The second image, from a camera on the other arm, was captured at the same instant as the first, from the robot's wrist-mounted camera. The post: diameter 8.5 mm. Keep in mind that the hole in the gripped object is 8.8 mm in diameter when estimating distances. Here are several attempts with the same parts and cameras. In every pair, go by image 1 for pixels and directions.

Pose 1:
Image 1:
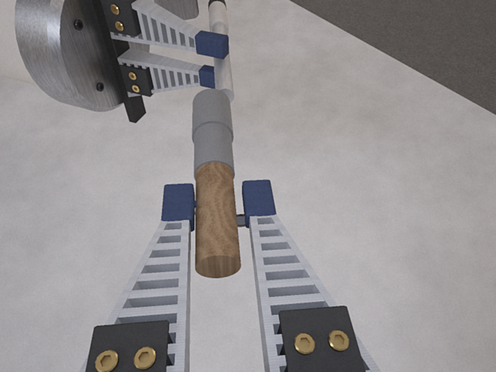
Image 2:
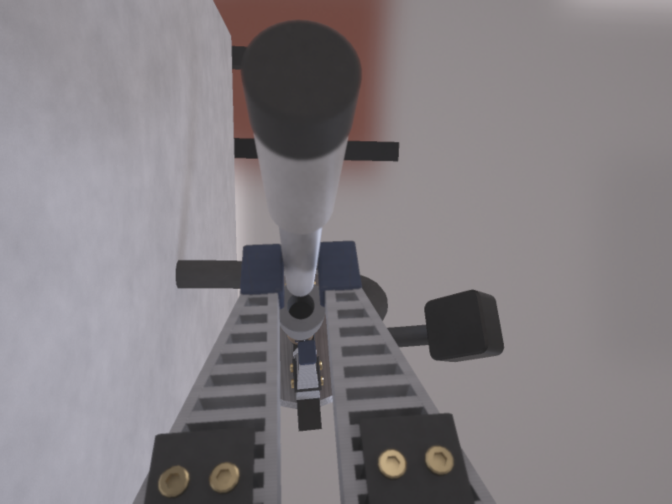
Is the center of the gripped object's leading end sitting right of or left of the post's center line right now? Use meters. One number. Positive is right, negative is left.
-0.0063
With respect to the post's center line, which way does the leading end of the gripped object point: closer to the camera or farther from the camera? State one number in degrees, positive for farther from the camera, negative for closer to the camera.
0
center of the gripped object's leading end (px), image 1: (211, 104)

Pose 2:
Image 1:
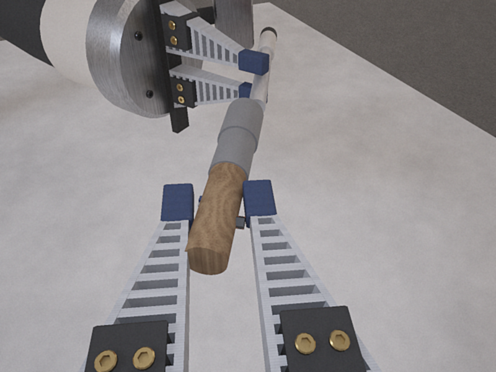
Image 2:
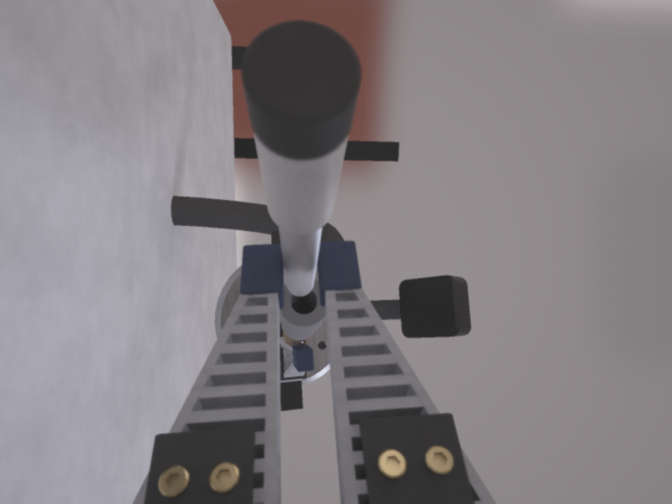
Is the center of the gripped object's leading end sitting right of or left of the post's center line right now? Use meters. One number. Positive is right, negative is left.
-0.0045
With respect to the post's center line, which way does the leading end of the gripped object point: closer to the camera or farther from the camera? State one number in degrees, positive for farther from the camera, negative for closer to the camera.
-2
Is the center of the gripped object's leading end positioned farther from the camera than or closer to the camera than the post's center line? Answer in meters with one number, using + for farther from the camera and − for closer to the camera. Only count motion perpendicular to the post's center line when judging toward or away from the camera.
-0.0004
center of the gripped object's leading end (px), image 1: (245, 114)

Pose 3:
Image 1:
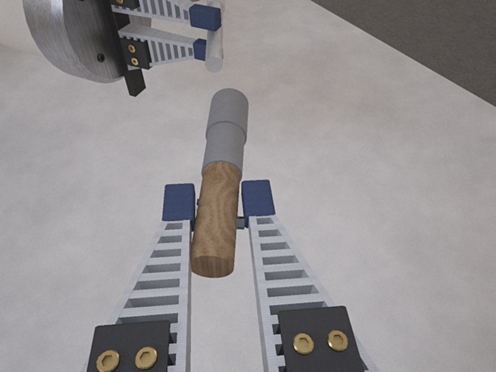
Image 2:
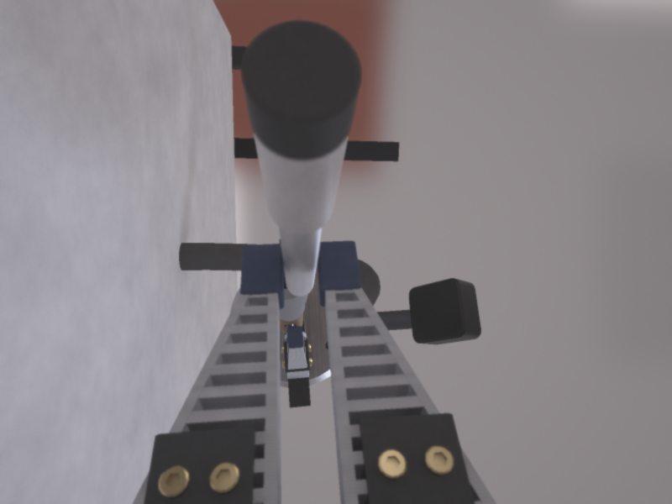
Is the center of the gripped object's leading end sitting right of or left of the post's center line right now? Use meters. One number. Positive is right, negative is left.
0.0076
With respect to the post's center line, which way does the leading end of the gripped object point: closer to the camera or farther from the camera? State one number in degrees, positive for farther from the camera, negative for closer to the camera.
0
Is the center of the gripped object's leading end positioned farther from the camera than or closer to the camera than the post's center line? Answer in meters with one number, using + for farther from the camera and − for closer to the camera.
0.0044
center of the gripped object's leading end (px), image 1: (230, 104)

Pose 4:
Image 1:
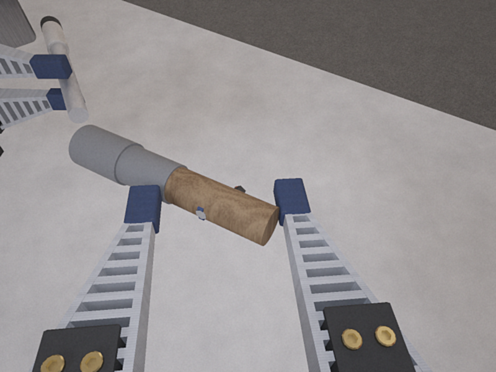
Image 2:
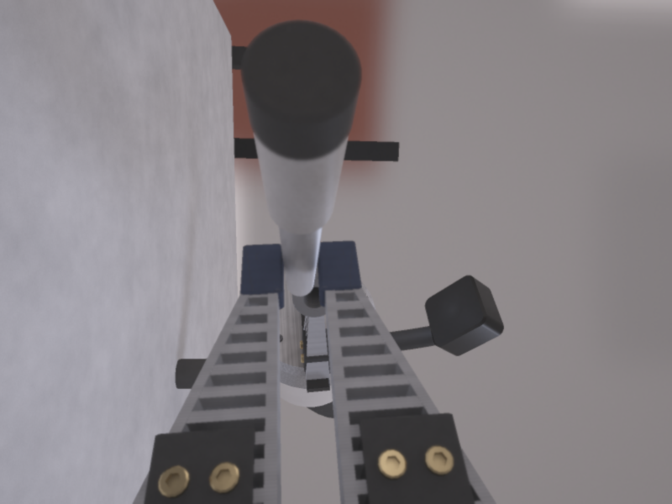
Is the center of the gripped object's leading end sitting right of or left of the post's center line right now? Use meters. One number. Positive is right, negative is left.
-0.0005
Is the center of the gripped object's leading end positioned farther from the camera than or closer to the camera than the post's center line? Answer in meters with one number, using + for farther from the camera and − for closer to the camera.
-0.0055
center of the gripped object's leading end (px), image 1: (86, 144)

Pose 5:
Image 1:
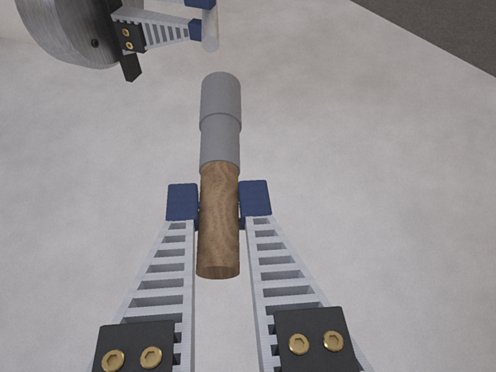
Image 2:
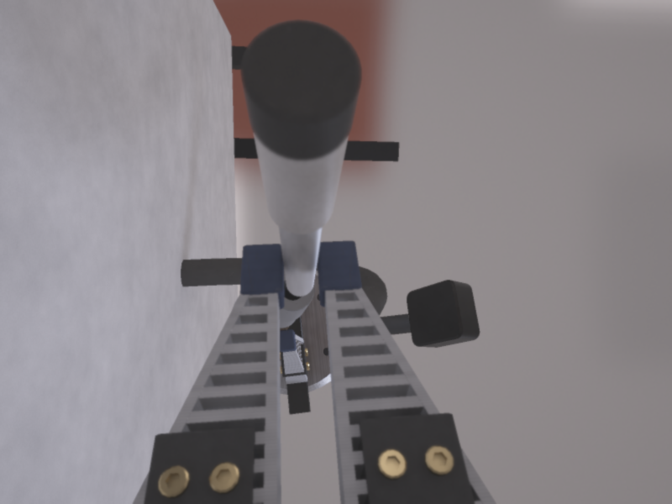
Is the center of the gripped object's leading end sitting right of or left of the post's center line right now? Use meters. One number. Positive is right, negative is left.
0.0041
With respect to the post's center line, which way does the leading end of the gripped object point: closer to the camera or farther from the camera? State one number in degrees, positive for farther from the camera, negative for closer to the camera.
-8
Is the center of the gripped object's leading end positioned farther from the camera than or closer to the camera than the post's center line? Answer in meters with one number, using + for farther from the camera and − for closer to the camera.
0.0023
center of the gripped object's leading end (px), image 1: (221, 86)

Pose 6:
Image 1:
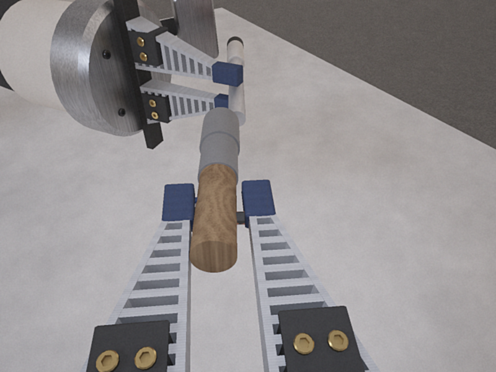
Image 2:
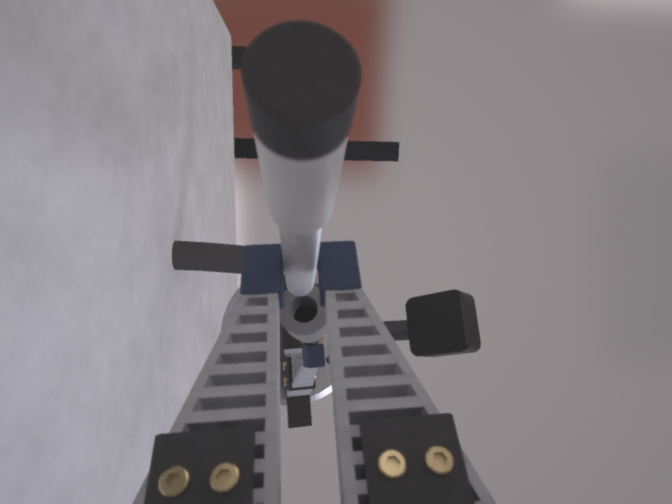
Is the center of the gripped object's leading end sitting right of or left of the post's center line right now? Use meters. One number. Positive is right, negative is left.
-0.0075
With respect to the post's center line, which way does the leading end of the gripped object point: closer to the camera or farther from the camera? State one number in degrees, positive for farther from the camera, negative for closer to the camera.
3
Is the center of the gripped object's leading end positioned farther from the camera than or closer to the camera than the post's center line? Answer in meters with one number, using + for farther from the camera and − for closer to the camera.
-0.0006
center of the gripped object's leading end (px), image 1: (221, 123)
